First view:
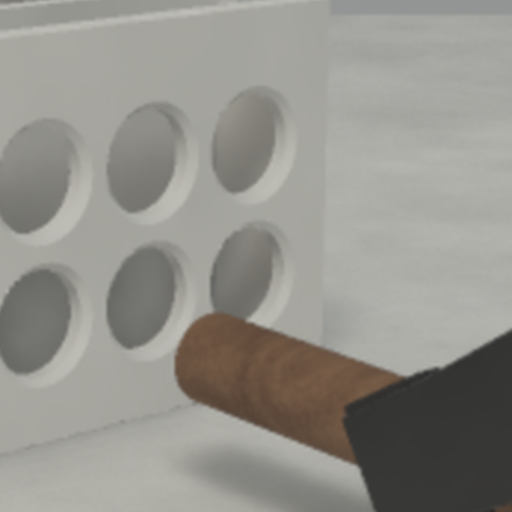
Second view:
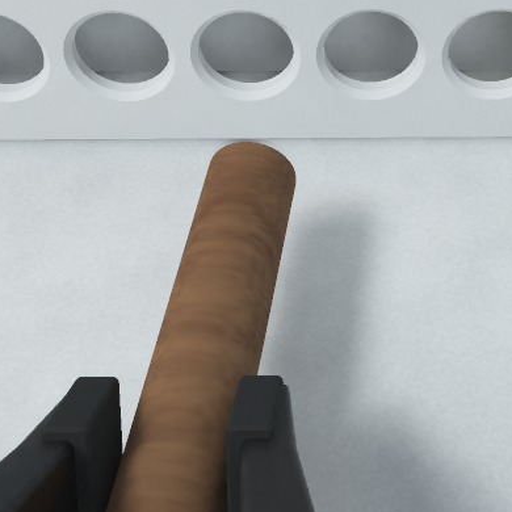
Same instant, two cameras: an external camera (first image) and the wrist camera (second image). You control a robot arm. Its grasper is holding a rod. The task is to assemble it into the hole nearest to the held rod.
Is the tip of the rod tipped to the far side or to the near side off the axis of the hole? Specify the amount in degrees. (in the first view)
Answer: 5 deg to the far side
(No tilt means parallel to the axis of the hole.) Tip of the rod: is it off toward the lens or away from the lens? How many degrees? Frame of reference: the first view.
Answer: Away from the lens, 5°
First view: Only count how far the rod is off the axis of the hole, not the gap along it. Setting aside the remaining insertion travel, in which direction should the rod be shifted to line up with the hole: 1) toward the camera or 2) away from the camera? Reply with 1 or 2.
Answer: 1
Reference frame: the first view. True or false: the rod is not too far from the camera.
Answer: False
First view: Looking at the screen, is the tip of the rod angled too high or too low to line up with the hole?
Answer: Too high
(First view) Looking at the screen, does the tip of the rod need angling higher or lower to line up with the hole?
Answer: Lower
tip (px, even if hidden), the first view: [206, 356]
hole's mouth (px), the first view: [44, 325]
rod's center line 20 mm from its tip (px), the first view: [284, 385]
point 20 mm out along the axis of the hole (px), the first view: [120, 348]
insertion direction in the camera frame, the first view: [-0.68, -0.19, 0.71]
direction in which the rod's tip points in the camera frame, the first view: [-0.61, -0.21, 0.77]
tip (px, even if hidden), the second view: [253, 170]
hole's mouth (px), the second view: [245, 56]
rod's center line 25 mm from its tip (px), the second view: [227, 276]
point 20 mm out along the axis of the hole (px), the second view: [237, 118]
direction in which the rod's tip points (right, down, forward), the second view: [0.08, -0.67, 0.74]
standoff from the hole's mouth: 36.6 mm
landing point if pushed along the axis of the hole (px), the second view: [266, 50]
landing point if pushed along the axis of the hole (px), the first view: [63, 312]
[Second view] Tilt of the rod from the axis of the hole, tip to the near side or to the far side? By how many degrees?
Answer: 1 deg to the near side
